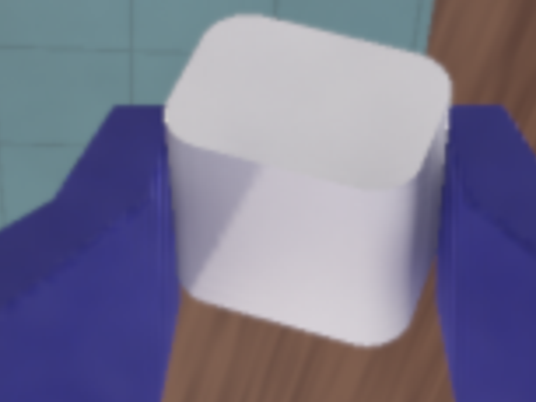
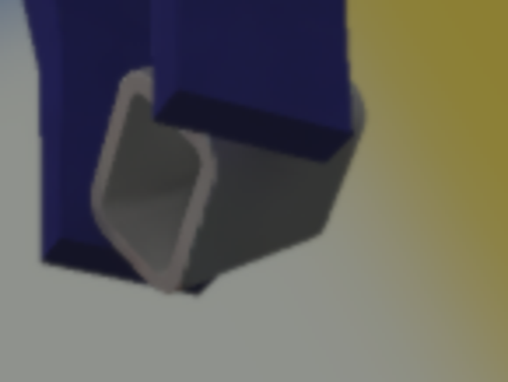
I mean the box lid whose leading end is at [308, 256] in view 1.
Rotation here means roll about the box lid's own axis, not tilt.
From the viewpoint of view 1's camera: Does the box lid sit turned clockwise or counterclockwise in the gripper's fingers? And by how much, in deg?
19° clockwise
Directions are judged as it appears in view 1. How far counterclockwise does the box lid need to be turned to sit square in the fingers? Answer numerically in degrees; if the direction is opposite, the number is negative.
19
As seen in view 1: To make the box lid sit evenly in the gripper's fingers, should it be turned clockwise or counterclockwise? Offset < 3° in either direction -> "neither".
Counterclockwise
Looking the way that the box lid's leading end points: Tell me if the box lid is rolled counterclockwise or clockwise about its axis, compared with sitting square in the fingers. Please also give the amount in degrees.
19° clockwise
